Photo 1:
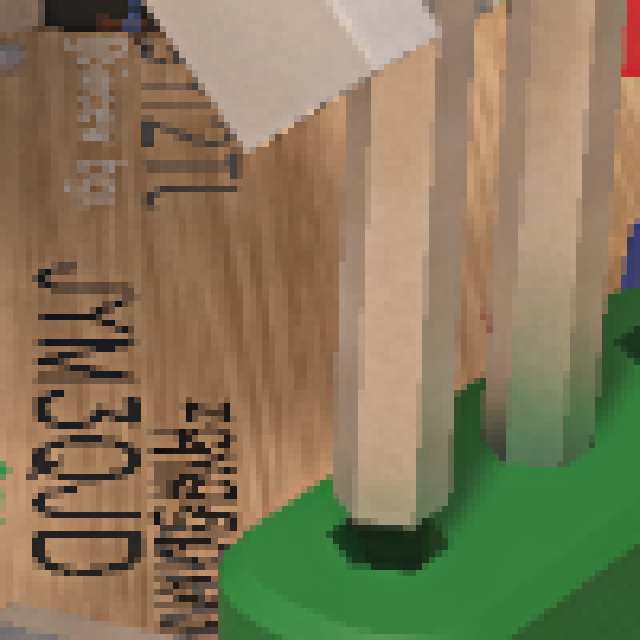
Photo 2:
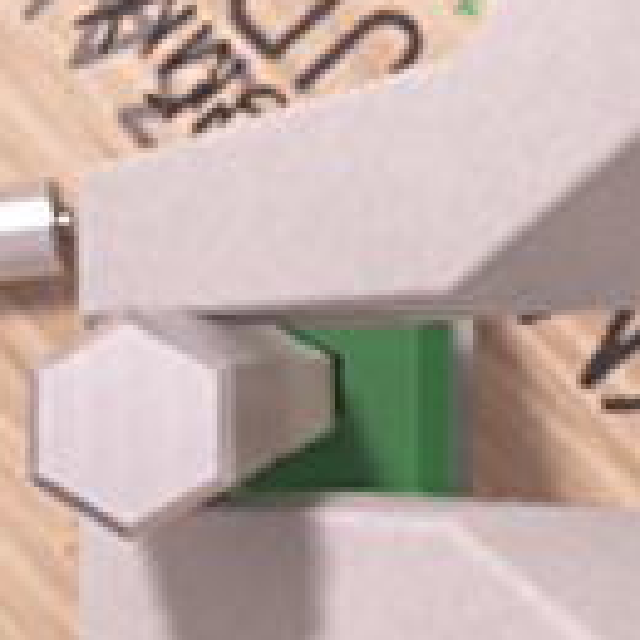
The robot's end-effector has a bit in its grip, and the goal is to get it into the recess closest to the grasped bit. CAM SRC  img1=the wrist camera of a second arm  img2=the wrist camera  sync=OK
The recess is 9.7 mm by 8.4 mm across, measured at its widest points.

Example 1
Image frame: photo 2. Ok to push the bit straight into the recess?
Yes. It's lined up and straight, so push it straight in.
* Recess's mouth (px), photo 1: (389, 539)
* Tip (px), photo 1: (390, 502)
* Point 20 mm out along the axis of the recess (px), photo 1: (400, 312)
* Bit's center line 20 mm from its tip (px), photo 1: (400, 272)
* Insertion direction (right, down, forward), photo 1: [-0.02, 0.87, 0.50]
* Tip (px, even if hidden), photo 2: (272, 391)
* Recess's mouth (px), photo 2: (276, 392)
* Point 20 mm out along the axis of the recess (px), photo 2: (249, 399)
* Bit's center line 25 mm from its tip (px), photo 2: (236, 399)
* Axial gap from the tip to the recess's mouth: 3.4 mm
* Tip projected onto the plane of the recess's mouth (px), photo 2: (276, 390)
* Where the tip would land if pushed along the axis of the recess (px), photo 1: (388, 540)
